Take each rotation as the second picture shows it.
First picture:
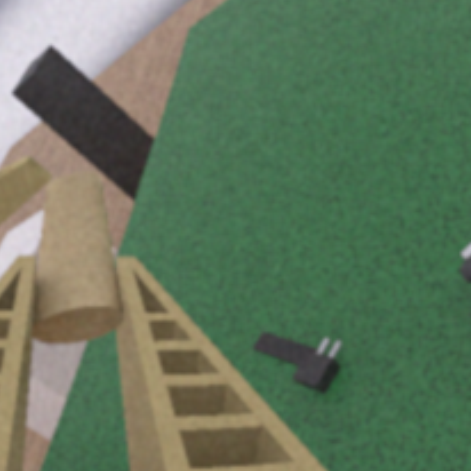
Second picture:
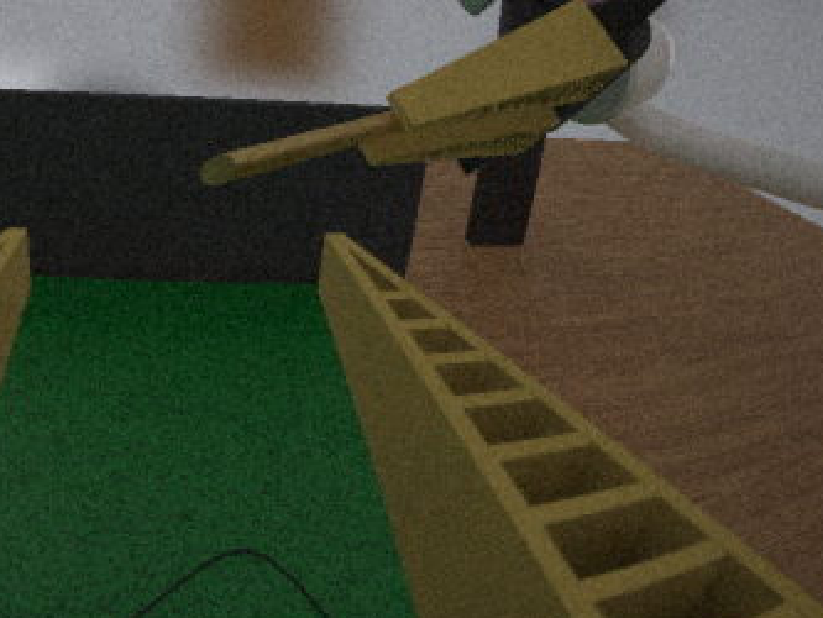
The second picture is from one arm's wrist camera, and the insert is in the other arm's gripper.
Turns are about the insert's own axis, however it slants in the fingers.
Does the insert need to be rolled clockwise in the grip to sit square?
no

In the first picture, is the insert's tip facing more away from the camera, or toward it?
away

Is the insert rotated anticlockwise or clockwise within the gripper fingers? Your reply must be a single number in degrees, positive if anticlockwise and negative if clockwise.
-15
